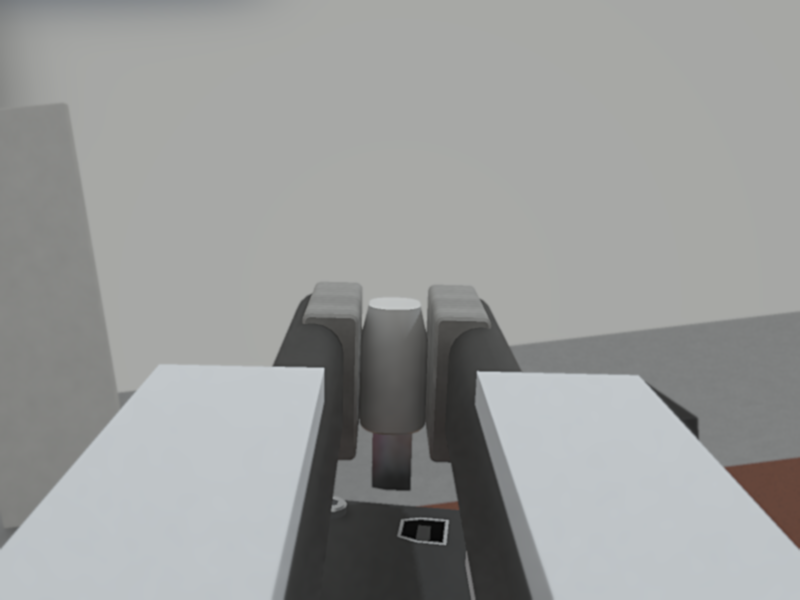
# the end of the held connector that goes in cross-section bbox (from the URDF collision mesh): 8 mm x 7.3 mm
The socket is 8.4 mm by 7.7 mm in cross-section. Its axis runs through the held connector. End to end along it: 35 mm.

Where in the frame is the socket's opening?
[423, 530]
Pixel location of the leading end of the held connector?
[390, 482]
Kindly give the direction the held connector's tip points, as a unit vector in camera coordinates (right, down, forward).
[-0.02, 0.98, 0.19]
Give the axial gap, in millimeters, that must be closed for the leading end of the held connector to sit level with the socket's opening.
5.4 mm
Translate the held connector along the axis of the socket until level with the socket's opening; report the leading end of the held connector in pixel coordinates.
[389, 508]
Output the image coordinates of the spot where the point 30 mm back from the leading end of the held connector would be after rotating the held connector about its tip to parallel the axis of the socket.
[397, 327]
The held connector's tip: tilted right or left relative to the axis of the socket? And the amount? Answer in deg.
right, 1.0 degrees
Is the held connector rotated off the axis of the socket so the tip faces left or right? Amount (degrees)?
right, 1.0 degrees
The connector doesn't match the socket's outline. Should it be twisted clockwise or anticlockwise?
clockwise
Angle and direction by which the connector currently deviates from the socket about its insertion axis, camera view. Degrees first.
7.6° counterclockwise
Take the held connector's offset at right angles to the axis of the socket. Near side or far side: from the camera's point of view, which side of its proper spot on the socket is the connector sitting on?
Far side
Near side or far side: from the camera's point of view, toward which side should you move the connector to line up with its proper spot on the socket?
Near side
